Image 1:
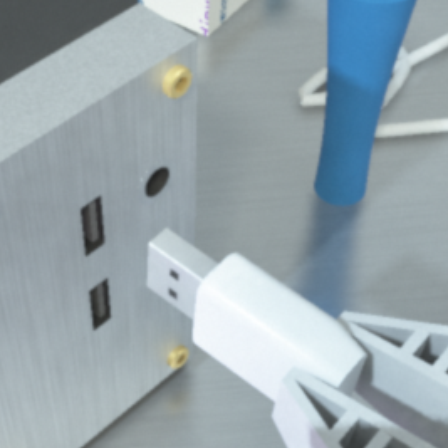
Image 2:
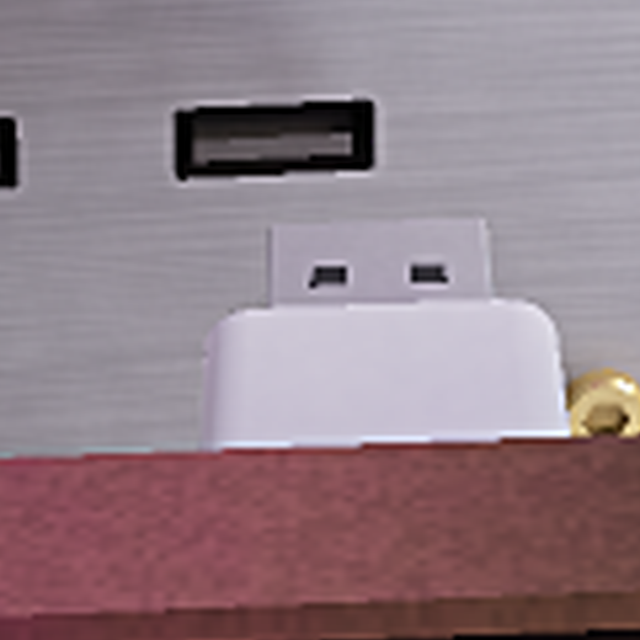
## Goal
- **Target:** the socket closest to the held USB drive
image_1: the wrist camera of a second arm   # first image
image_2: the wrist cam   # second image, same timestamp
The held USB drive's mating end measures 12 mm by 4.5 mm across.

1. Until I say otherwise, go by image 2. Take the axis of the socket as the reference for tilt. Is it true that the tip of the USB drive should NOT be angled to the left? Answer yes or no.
no
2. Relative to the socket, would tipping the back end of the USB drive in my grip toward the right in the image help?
Yes
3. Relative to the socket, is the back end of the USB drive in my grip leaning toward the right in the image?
No
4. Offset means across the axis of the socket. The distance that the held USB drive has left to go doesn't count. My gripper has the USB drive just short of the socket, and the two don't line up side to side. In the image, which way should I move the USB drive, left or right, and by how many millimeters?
Left, 4.5 mm
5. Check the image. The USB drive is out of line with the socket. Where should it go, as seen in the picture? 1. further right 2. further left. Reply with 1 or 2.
2
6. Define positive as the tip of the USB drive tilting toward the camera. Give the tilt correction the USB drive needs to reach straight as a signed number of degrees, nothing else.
-4
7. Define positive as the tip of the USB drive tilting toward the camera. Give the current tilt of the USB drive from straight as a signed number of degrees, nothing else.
4
